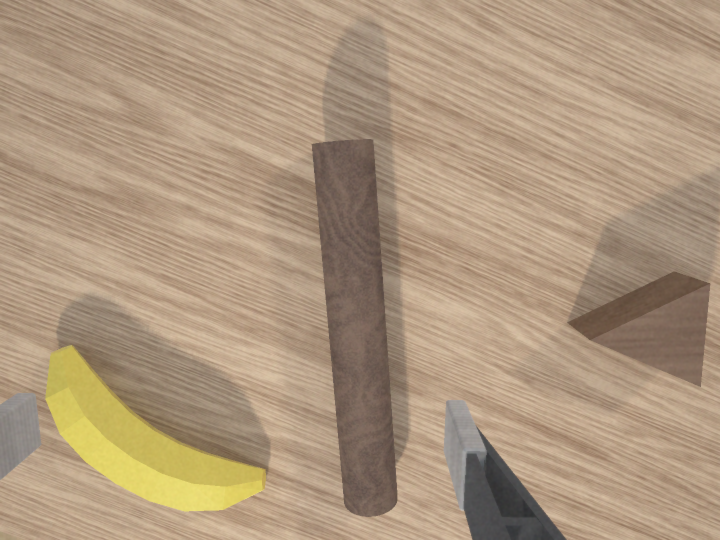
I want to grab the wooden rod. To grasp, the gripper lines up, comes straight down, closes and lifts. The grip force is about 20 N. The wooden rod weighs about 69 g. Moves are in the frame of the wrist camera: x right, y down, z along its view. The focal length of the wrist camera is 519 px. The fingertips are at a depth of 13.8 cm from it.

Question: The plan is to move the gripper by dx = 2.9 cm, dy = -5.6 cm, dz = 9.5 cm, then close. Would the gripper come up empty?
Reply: Yes.

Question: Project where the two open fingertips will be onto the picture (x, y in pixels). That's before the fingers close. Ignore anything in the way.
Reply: (234, 234) and (474, 238)
